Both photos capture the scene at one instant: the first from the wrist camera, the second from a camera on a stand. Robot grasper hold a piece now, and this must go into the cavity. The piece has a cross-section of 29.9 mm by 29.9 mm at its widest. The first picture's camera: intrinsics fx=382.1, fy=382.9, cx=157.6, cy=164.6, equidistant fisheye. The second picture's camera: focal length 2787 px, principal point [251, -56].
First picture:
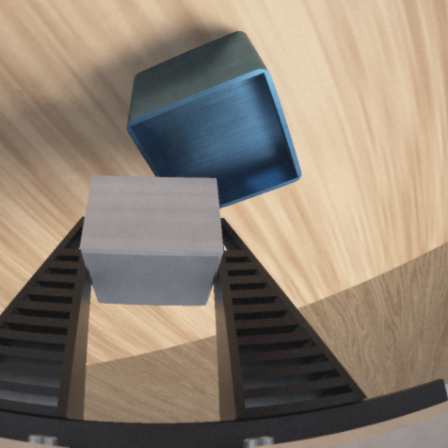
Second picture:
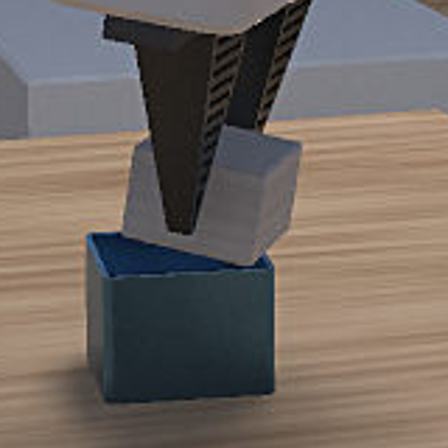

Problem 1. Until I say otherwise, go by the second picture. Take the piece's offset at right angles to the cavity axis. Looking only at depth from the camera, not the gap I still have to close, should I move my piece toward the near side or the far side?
Toward the far side.
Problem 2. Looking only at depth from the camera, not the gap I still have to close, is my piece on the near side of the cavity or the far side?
It's on the near side.
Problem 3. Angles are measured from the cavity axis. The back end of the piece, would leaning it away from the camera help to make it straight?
Yes
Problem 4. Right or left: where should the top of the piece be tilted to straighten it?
left
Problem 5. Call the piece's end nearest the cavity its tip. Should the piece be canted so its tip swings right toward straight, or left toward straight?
Right
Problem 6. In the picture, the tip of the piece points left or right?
left
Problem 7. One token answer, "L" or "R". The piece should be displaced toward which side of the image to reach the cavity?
L
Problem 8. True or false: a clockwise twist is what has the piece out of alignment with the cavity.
True
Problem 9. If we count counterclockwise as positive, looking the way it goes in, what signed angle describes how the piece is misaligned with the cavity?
-27°
